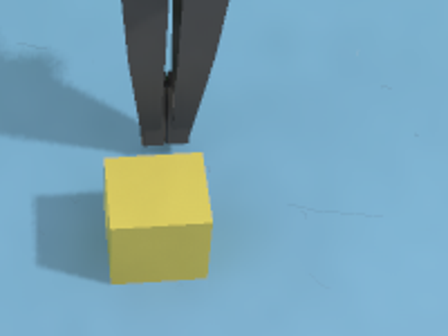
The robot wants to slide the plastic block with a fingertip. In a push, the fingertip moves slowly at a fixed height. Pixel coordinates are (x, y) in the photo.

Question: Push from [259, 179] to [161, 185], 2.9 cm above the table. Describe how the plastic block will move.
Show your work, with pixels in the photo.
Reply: In the photo, it goes mostly left.
The center of mass is at [156, 219]. Projected to the push's height, it's at [156, 204].
The push's line passes above the center of mass.
Pushing left, above the center of mass, turns it counterclockwise.
Answer: It slides, and turns counterclockwise by about 20° (seen from above).
